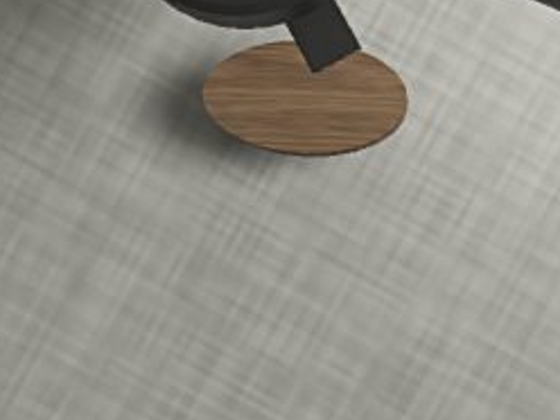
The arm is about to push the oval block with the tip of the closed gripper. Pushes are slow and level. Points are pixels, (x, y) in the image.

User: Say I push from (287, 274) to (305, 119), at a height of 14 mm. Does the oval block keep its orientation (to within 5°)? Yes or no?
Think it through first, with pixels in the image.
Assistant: In the image, it goes mostly up.
The center of mass is at (307, 99).
The push's line passes through the center of mass.
Pushing up, through the center of mass, slides it with almost no turn.
Answer: Yes
